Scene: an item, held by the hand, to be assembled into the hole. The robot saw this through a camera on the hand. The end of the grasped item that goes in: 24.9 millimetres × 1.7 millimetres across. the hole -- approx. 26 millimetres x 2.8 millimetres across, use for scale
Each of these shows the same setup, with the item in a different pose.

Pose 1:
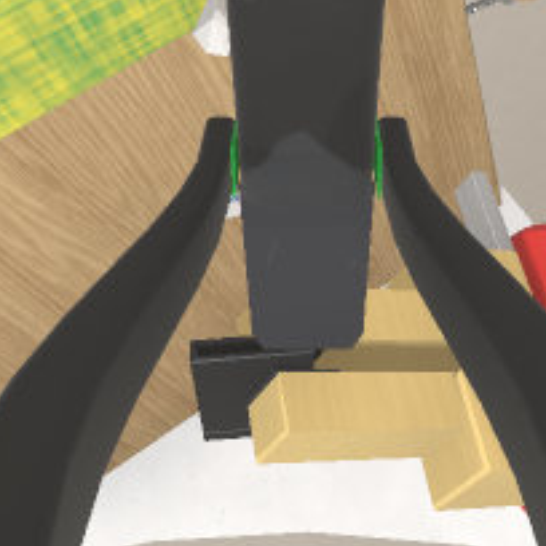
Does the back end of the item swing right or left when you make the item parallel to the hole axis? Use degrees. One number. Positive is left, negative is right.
0
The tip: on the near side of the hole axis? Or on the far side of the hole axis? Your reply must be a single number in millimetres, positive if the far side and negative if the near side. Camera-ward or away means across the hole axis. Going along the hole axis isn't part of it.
-1.1
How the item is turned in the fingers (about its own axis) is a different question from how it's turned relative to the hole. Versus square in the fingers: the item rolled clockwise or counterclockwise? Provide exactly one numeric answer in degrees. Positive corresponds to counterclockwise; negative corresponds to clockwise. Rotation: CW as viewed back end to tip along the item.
0
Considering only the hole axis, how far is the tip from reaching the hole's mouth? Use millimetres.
0.2 mm

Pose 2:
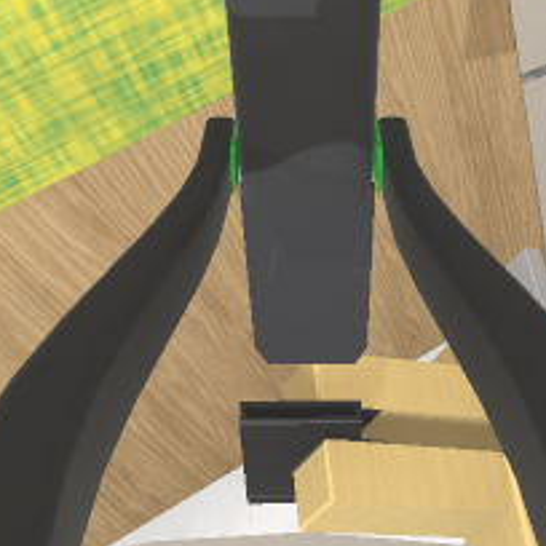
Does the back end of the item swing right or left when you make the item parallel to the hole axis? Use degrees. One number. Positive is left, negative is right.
-1
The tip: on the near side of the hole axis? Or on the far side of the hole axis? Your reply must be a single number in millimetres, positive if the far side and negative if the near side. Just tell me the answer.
+4.2
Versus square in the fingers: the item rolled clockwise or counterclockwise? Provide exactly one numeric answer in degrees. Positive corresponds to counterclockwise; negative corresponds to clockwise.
0
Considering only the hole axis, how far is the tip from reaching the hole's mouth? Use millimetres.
14.8 mm

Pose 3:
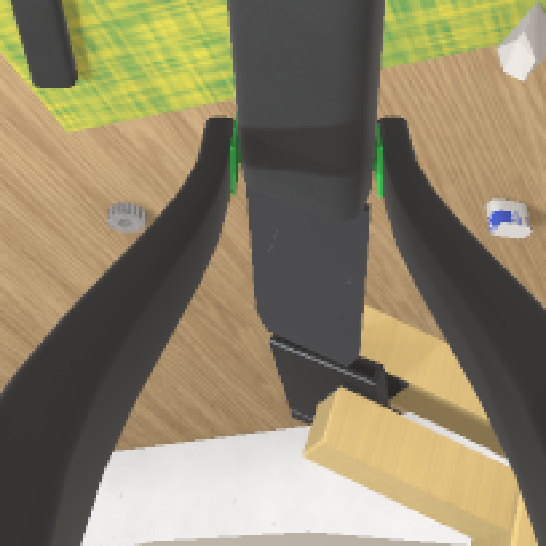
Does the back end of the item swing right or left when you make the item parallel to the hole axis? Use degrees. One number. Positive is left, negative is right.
+6
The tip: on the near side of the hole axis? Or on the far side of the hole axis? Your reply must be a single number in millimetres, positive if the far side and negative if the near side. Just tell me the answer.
-5.0
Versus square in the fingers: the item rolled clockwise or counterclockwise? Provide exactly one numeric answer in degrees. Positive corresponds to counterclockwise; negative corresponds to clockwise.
-24
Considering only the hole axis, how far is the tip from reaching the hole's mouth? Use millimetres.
15.2 mm

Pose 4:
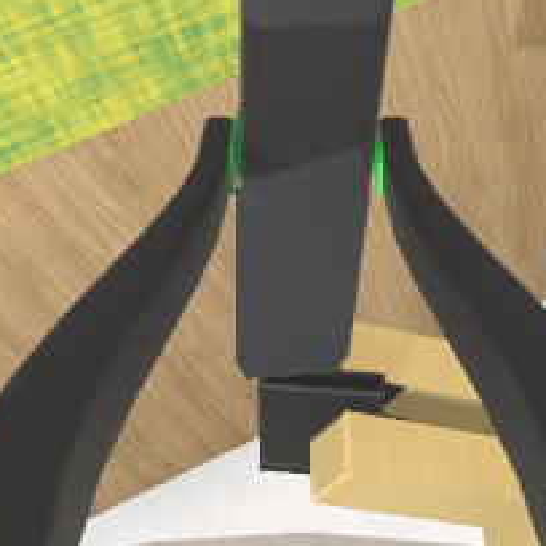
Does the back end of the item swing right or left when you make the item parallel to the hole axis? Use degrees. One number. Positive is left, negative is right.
+1
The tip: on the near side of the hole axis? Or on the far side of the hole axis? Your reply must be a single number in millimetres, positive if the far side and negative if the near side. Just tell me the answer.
+0.4
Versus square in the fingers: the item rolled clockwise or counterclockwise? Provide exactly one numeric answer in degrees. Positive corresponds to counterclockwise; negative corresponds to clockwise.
+7
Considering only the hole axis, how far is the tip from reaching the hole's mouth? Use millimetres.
0.5 mm

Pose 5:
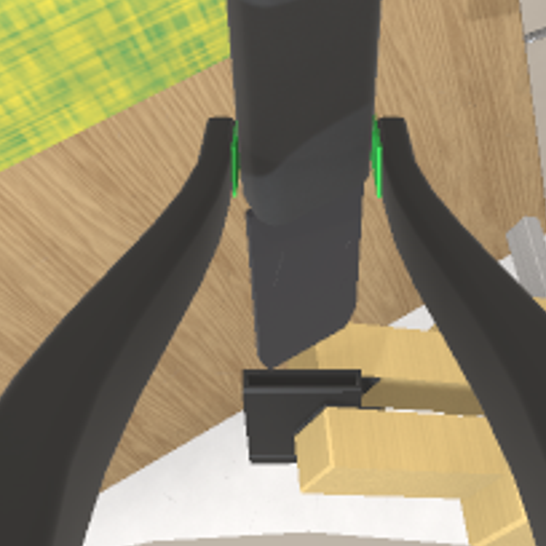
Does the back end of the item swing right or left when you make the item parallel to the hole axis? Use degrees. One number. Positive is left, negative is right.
0
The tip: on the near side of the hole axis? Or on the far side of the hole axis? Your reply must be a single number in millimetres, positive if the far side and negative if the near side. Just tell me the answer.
+1.3
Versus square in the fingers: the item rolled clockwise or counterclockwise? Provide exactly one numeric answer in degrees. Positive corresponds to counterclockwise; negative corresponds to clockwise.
+30
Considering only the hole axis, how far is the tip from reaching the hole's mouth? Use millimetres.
14.3 mm

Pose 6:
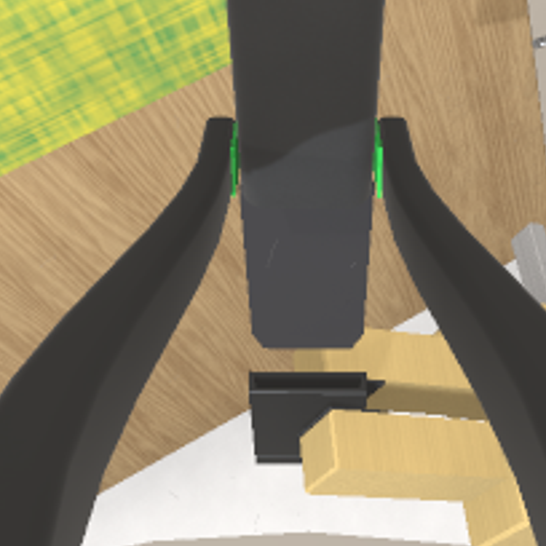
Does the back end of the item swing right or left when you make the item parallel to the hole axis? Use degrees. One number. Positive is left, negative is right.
0
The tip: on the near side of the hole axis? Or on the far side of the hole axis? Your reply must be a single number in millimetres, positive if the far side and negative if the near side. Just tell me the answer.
0.0
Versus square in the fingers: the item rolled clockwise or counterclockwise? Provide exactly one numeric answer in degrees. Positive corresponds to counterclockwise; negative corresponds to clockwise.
0
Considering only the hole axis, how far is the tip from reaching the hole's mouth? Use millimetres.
18.6 mm

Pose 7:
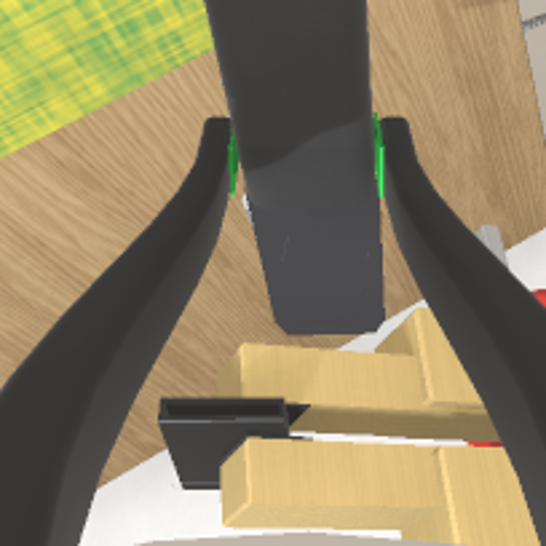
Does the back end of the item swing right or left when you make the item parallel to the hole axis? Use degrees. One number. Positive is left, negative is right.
-2
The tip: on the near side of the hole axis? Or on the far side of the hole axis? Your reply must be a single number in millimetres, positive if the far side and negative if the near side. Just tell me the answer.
+10.9
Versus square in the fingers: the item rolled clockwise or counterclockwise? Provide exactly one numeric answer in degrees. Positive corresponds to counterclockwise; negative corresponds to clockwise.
0
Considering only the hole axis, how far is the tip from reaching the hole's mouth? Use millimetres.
4.8 mm

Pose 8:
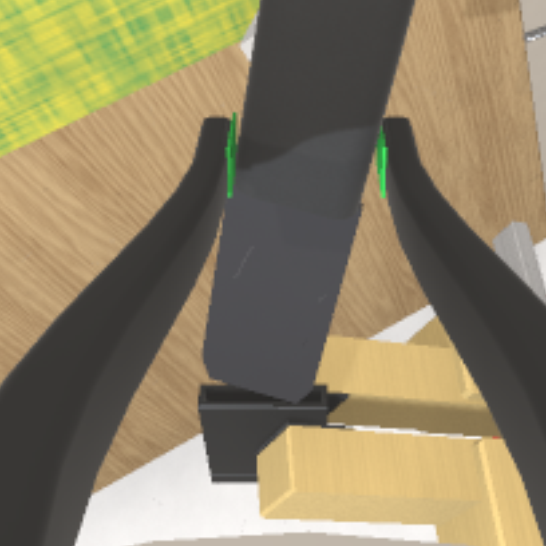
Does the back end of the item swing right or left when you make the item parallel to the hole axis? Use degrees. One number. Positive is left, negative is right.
+10
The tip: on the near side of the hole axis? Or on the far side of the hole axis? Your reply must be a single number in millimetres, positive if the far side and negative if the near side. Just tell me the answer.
+0.9
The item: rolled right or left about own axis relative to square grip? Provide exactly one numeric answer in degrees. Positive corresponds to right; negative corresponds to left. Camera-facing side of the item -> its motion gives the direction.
-11
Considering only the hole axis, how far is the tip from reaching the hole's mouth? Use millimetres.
1.7 mm
